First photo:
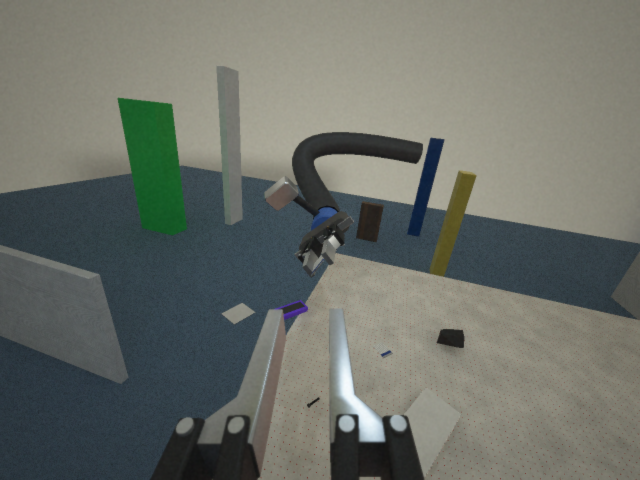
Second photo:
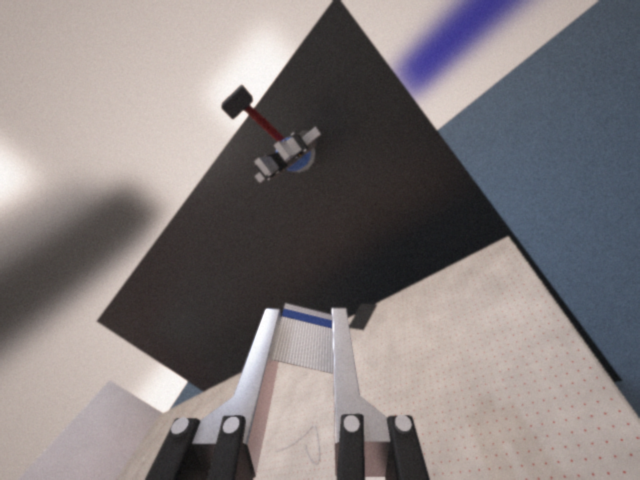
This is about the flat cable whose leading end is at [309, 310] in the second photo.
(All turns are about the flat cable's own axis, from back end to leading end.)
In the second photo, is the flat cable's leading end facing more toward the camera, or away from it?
Away

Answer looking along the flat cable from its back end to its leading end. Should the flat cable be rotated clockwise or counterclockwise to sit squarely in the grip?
Counterclockwise

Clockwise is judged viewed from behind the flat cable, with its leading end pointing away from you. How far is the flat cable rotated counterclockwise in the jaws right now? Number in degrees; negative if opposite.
-18

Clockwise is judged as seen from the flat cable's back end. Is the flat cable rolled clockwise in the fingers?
Yes

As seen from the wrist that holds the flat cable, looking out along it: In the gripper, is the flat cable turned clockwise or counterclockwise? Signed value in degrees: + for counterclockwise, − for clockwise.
-18
